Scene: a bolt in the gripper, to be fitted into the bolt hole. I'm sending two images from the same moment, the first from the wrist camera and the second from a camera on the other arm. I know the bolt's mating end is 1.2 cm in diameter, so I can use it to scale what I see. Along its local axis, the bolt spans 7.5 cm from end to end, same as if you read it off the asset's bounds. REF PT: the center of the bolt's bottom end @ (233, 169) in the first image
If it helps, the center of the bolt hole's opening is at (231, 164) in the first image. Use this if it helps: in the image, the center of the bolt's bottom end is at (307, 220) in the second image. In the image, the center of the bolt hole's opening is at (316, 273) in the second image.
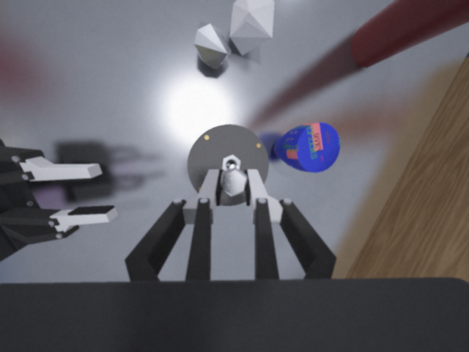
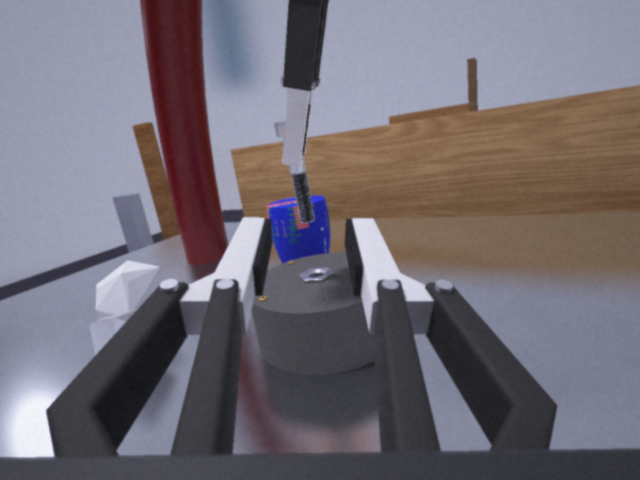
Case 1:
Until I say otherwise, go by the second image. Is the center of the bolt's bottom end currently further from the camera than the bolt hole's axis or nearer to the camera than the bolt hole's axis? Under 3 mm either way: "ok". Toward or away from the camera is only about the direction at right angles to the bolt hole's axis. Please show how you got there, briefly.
Tip at (307, 220), bolt hole at (316, 273)
Gap along the axis ≈ 45.8 mm
Pushed straight in, it lands at (316, 275)
Its miss has a component of 2.2 px nearer to the camera
Scale that way ≈ 0.45 px/mm
Offset = 2.2 / 0.45 = 4.9 mm
So: Nearer
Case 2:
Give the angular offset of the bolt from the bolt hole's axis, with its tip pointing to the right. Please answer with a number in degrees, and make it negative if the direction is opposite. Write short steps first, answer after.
Tip at (307, 220)
30 mm back along its center line: (300, 183)
If it were straight, that would be at (301, 181)
The difference has a component of 1.2 px to the left
At about 1.35 px/mm, that's 1.2 / 1.35 = 0.9 mm
Its tail end leans asin(0.9 / 30) = 2° that way, so its tip points to the right
So: 2
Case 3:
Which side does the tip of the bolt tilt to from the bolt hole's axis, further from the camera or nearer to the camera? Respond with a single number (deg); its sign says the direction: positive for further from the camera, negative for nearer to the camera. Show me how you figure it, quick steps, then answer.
If it were straight, the bolt would be seen about 78° from end-on
It's seen about 68° from end-on
Its tail end leans 78 - 68 = 10° nearer to the camera, so its tip points further from the camera
So: 10
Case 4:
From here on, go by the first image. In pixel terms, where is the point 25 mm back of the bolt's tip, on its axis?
(233, 172)
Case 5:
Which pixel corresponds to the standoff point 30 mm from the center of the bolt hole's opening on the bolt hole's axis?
(235, 167)
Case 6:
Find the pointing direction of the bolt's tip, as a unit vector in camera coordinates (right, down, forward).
[-0.03, -0.19, 0.98]
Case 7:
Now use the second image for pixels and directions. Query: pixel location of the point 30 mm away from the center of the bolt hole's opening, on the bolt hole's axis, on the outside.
(310, 238)
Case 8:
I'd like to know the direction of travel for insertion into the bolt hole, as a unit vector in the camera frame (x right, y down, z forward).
[0.14, 0.95, 0.27]
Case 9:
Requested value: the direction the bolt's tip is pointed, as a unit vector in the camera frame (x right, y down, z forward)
[0.16, 0.89, 0.43]
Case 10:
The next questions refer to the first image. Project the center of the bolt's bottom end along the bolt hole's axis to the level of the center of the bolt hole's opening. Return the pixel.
(228, 165)
